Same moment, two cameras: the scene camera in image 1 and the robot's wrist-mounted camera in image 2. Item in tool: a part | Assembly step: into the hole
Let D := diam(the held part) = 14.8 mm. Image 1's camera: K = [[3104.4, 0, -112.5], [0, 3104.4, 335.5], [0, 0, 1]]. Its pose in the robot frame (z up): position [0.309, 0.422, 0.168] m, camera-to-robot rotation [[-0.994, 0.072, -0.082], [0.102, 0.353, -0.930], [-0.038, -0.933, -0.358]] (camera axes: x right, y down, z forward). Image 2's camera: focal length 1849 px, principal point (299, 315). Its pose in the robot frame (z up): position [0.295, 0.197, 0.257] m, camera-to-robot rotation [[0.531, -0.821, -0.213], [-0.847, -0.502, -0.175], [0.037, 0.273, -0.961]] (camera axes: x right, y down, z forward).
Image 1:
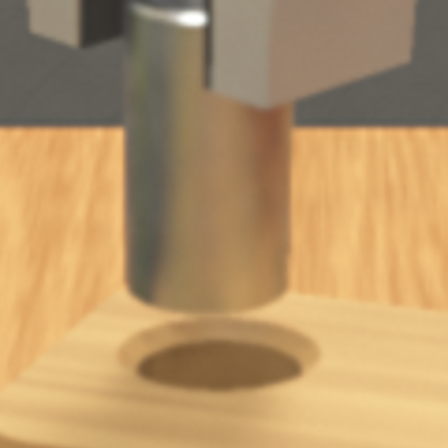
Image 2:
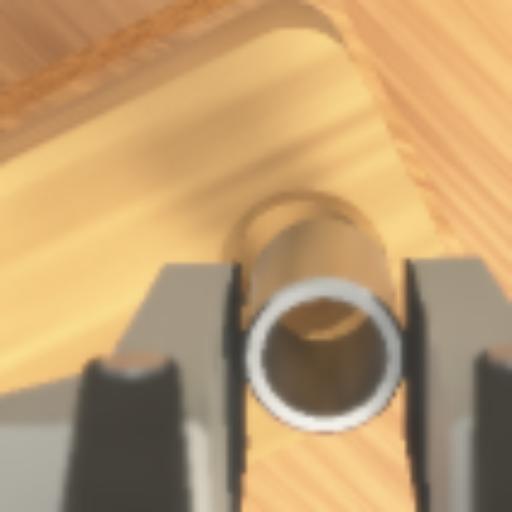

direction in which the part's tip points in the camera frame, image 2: [0.00, -0.25, 0.97]
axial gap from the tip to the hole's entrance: 6.3 mm
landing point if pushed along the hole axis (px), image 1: (206, 348)
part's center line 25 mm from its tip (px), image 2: (324, 351)

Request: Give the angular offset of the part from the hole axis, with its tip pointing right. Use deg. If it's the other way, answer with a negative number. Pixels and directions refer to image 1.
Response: -1

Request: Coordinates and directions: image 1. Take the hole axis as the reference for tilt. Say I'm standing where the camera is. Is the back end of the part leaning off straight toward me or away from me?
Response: Toward

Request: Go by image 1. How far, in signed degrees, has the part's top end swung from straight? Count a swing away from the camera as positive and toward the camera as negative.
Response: -3°
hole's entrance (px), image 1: (219, 353)
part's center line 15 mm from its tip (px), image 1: (208, 126)
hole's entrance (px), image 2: (303, 272)
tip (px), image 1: (206, 283)
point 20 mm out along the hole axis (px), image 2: (311, 323)
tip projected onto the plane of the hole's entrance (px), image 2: (319, 272)
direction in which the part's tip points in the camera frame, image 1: [0.03, 0.92, 0.40]
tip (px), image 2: (321, 287)
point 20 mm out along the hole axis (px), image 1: (219, 141)

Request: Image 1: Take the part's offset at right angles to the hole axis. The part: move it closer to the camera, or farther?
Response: Closer

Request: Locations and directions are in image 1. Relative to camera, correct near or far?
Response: Near
